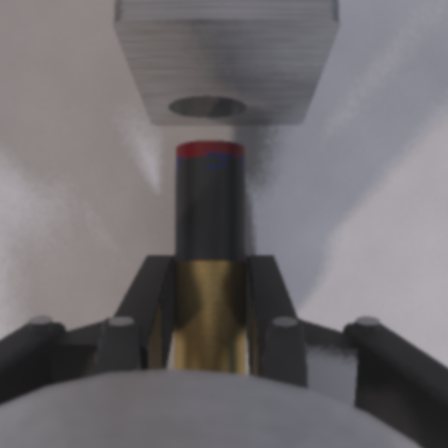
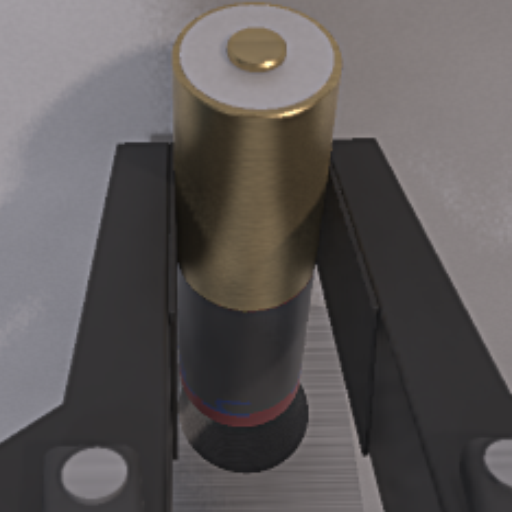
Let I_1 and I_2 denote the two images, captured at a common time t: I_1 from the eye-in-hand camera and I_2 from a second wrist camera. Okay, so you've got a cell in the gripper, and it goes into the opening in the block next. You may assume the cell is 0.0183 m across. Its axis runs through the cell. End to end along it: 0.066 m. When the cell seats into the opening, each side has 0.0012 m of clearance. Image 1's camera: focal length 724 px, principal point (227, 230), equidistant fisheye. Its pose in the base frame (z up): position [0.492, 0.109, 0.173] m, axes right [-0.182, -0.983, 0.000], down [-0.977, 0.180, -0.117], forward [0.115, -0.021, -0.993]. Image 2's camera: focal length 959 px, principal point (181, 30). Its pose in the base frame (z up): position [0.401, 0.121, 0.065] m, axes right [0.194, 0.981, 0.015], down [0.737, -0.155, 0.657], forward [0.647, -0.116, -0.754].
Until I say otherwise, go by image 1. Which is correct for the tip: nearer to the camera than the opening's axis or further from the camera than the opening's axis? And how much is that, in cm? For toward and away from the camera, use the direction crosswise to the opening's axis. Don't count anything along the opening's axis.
further, 0.05 cm
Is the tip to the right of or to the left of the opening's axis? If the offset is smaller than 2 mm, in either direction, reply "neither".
neither
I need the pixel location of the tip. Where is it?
(210, 147)
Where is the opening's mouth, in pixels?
(207, 107)
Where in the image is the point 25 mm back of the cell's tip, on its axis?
(210, 243)
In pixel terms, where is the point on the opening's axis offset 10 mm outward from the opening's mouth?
(207, 144)
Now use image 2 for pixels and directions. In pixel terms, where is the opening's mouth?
(243, 408)
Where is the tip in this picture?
(239, 369)
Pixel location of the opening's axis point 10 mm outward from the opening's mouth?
(245, 375)
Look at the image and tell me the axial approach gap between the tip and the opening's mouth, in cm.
1.07 cm
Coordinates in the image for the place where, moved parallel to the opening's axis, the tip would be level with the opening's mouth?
(237, 404)
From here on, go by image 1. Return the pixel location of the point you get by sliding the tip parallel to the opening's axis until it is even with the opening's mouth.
(210, 108)
